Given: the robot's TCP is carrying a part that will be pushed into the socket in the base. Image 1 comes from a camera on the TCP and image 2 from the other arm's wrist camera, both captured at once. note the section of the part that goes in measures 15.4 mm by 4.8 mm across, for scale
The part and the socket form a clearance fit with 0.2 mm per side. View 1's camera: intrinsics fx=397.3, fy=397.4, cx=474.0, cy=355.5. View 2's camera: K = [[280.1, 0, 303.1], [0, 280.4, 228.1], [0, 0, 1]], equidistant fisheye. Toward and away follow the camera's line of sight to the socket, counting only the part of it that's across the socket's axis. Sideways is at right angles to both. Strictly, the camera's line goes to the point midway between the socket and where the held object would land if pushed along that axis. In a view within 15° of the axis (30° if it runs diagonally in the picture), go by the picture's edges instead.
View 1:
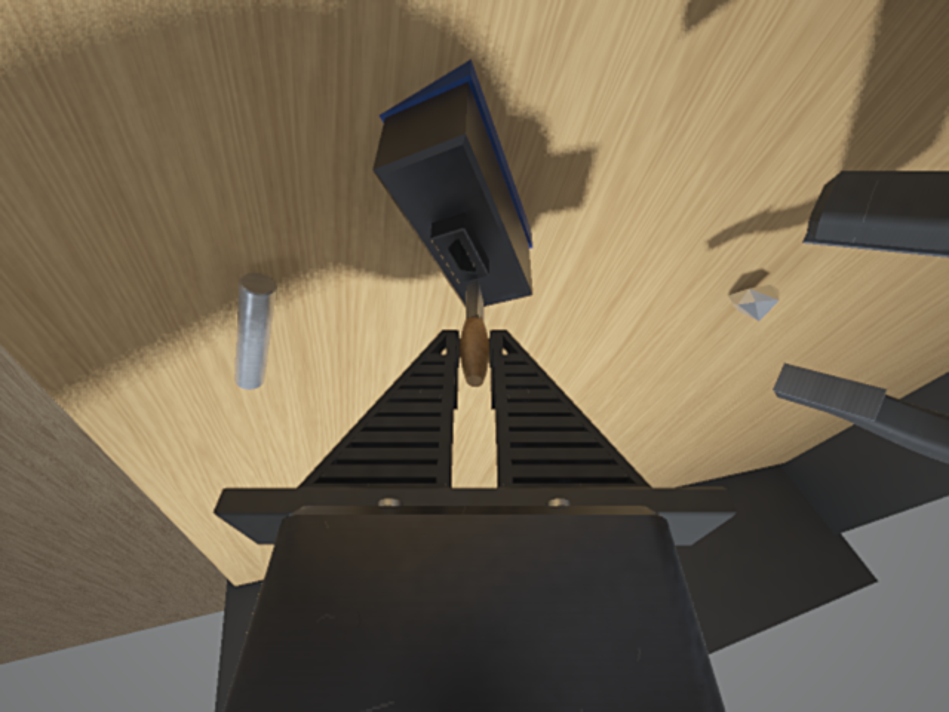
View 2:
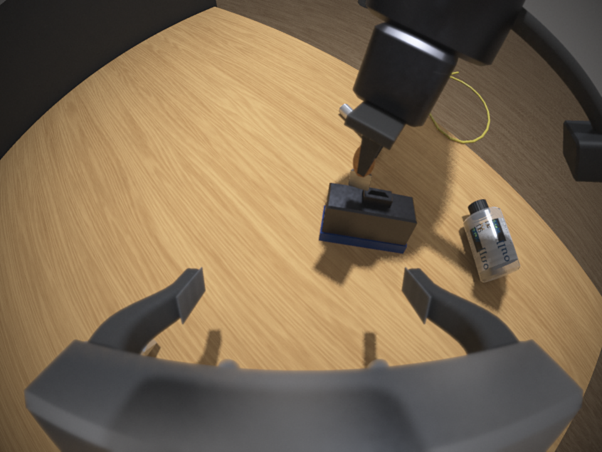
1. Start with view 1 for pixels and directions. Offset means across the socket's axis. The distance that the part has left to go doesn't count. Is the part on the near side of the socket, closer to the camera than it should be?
No
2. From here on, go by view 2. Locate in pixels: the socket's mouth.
[378, 193]
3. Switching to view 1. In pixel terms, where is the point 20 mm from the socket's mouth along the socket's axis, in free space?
[459, 307]
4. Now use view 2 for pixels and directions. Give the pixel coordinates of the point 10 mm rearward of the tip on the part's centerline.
[361, 175]
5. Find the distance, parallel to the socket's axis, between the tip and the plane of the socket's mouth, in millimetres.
2.2 mm
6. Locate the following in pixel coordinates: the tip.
[358, 186]
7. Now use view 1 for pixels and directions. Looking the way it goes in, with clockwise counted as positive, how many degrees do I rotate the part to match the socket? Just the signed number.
-14
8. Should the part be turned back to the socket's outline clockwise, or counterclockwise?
counterclockwise
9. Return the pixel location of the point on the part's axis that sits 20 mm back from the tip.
[474, 342]
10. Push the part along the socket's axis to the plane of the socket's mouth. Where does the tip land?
[474, 288]
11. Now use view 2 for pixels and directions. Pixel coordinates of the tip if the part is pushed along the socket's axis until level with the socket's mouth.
[358, 188]
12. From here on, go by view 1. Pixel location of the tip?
[474, 293]
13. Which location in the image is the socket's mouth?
[461, 258]
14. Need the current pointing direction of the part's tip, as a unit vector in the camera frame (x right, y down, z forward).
[0.00, -0.88, 0.48]
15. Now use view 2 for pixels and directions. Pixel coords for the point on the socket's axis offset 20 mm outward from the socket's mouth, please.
[385, 172]
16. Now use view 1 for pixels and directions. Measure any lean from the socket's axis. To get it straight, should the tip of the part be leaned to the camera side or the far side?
Lean it 2° to the far side.
